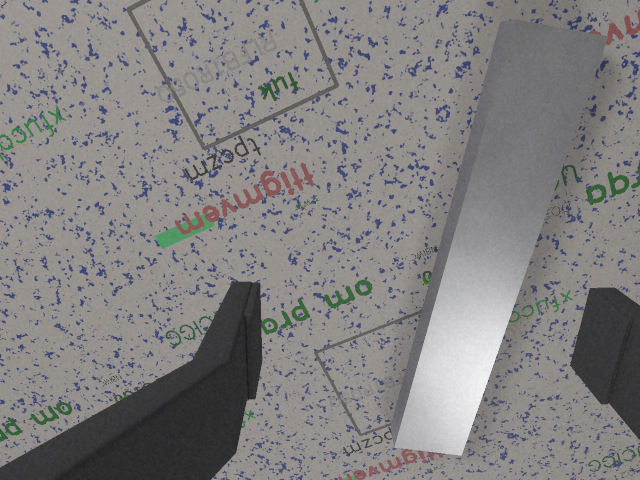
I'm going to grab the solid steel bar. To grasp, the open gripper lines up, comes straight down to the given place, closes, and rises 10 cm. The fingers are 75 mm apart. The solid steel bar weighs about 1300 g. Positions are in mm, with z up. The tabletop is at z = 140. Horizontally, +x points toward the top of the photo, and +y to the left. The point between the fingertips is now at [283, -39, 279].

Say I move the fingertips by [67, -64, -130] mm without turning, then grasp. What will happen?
It swings in the fingers, since they grip too far from its center of mass.

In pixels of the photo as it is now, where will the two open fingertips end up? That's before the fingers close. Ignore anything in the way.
[435, 29] and [605, 33]

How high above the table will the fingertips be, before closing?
9 mm
